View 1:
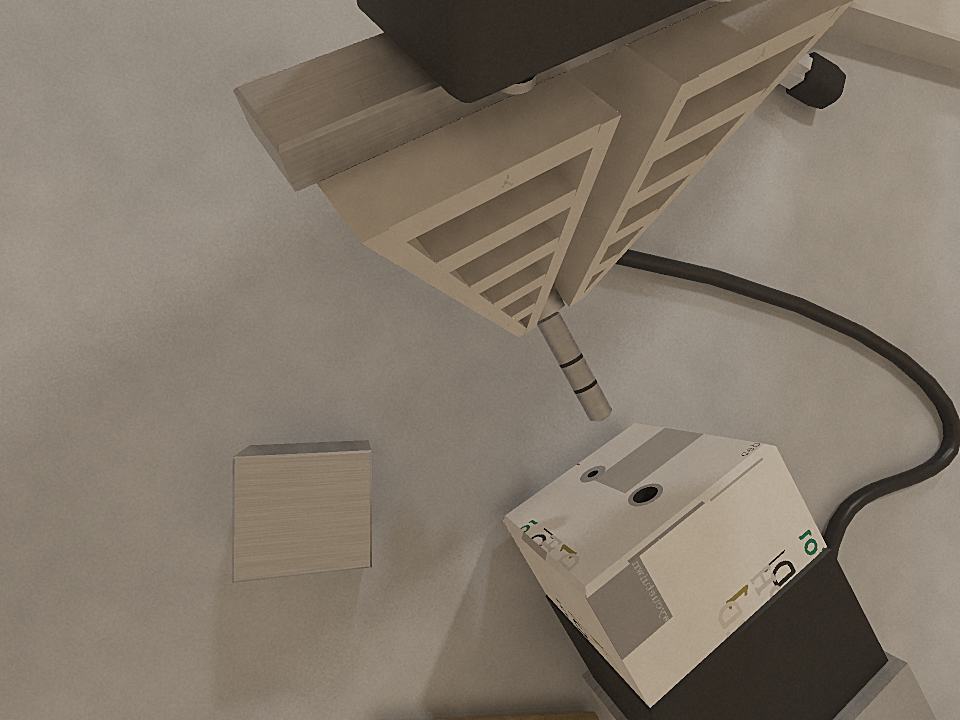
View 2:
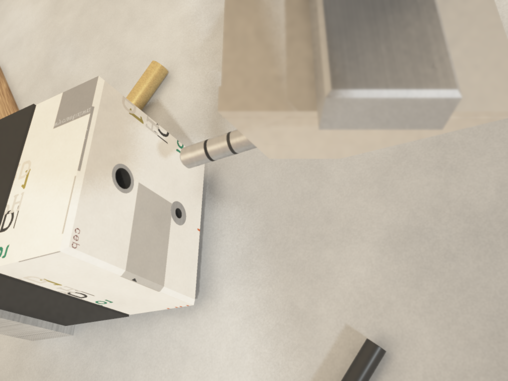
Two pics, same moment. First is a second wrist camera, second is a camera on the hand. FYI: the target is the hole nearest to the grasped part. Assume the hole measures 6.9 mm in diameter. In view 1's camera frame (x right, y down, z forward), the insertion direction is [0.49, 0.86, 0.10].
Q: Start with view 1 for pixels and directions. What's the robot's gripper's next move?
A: It's lined up and straight, so push it straight in.
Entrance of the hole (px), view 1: (645, 494)
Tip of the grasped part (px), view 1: (602, 417)
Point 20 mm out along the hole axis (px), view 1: (609, 429)
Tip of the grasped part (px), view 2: (184, 158)
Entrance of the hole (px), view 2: (123, 178)
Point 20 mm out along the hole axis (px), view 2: (174, 162)
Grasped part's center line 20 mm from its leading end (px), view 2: (243, 139)
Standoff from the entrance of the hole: 23.8 mm
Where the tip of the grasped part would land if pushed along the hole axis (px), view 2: (123, 178)
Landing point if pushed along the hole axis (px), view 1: (645, 494)
